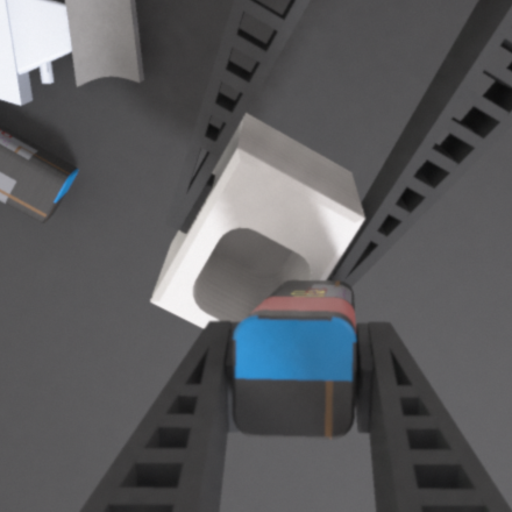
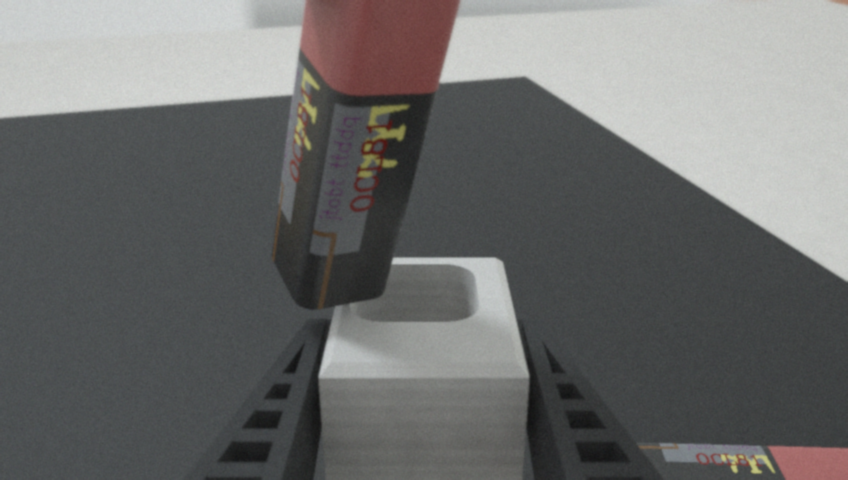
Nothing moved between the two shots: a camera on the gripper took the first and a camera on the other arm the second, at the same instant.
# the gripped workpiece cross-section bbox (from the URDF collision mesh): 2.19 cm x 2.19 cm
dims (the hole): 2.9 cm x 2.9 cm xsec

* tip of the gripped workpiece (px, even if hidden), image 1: (315, 318)
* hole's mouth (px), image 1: (251, 284)
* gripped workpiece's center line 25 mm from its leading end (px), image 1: (311, 330)
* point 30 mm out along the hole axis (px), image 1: (247, 330)
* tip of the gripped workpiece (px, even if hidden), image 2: (327, 273)
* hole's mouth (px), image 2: (415, 290)
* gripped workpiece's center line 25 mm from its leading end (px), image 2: (345, 183)
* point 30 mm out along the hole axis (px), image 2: (414, 167)
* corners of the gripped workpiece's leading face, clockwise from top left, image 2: (269, 251), (351, 239), (387, 296), (301, 312)
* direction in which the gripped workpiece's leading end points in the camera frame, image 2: [-0.22, 0.77, 0.59]
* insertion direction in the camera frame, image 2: [0.00, 0.92, 0.40]
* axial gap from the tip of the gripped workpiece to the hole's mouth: 5.0 mm
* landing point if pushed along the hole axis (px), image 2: (329, 293)
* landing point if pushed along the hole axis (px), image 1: (314, 311)
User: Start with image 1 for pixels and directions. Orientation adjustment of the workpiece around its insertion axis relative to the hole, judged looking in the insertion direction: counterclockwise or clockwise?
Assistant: clockwise
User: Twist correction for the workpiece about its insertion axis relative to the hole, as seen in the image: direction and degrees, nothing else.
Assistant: clockwise 30°
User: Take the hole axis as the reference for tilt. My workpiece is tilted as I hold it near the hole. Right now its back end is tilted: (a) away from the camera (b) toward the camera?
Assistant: b
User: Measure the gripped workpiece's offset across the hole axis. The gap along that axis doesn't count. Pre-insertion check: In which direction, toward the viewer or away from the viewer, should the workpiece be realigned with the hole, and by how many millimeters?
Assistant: Toward the viewer, 8.6 mm
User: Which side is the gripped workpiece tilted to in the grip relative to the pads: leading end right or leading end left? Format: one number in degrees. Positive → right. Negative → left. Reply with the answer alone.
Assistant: +3
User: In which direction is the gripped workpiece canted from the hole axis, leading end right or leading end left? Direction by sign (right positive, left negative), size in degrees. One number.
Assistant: +5
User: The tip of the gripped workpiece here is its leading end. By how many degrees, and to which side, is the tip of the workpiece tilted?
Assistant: 5° to the right
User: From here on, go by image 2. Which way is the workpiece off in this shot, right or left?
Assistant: It's off to the left.
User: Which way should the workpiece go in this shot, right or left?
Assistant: It should go right.
